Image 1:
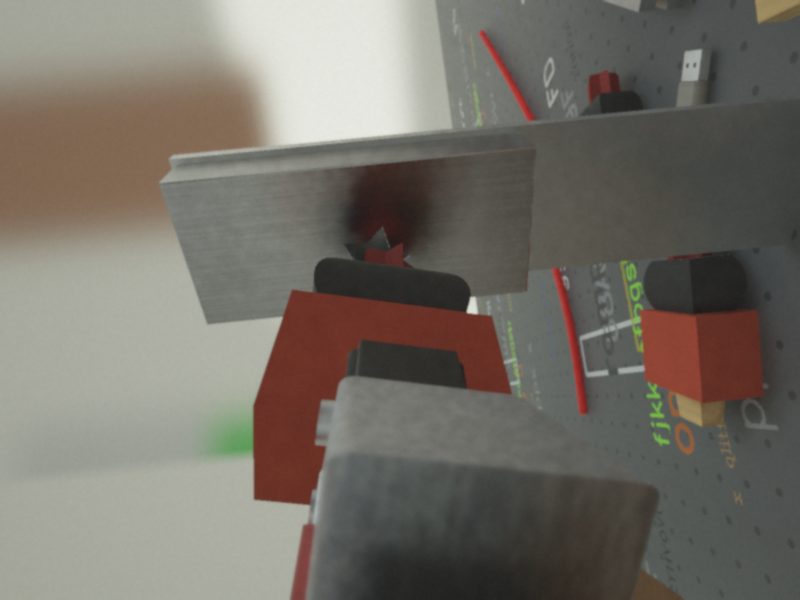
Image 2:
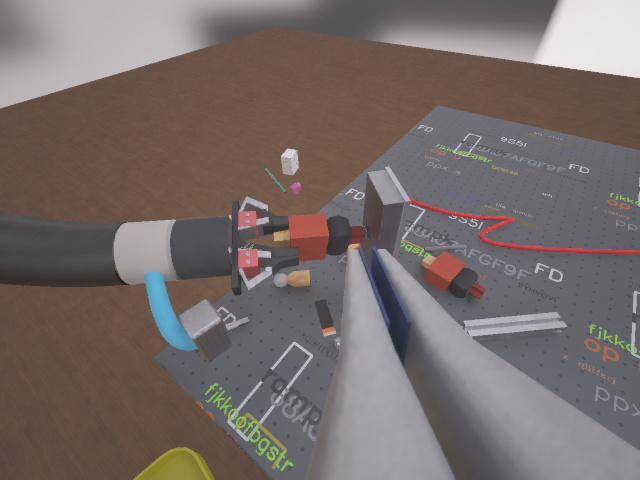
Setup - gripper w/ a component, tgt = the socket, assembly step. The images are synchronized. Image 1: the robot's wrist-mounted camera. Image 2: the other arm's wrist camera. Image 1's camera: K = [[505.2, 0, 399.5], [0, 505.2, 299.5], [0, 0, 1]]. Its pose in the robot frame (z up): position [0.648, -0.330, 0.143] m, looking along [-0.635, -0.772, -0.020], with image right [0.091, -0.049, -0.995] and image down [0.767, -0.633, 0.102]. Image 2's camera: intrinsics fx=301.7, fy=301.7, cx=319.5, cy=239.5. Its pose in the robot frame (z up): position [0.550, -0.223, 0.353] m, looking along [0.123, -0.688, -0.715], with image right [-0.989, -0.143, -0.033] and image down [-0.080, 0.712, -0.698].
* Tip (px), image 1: [388, 264]
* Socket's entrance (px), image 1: [374, 259]
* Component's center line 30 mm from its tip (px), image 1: [386, 325]
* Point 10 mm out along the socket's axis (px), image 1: [375, 275]
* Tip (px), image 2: [363, 234]
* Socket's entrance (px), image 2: [367, 230]
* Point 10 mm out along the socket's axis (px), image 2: [357, 232]
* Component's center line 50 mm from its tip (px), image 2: [313, 238]
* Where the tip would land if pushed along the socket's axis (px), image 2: [367, 233]
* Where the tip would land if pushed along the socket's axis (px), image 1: [388, 257]
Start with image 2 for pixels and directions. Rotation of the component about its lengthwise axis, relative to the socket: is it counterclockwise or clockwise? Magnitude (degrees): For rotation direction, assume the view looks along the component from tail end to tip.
Clockwise, 13.3 degrees
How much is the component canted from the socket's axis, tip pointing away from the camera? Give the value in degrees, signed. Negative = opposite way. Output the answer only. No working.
2.1
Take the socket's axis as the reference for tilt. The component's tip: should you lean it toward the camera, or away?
toward
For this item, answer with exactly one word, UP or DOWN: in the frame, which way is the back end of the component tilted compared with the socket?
UP
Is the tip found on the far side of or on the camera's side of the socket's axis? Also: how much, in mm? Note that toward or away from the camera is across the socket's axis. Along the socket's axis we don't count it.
Far side, 2.8 mm
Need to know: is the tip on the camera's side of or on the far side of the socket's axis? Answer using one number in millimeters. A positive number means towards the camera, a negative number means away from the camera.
-2.8
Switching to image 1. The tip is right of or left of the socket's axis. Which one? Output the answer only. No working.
Right
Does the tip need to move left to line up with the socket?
Yes
